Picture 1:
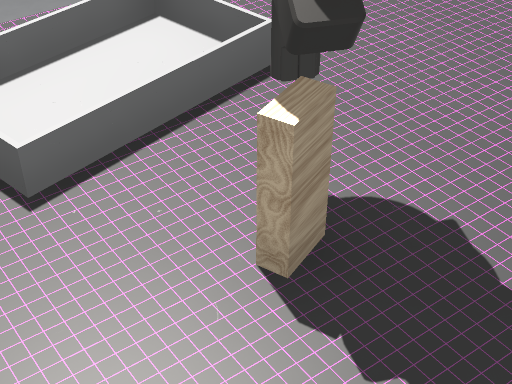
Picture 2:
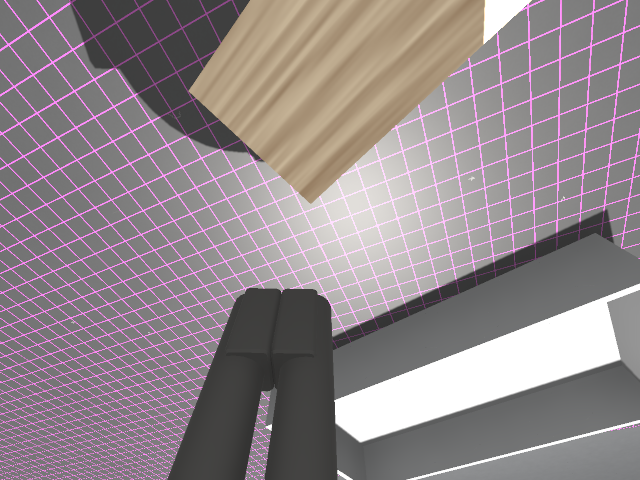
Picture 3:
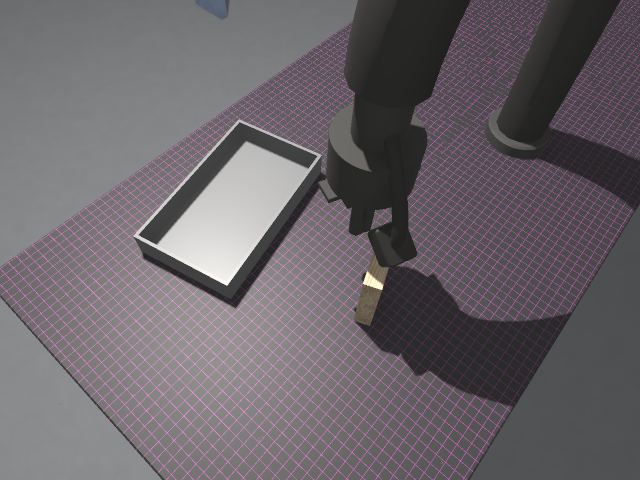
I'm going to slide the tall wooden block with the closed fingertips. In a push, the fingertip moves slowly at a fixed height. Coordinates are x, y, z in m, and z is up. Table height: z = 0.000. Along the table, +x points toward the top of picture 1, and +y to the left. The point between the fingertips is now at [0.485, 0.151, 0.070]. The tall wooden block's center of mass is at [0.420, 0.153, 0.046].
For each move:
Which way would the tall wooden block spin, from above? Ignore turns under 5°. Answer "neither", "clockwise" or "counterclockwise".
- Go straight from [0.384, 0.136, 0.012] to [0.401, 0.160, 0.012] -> clockwise
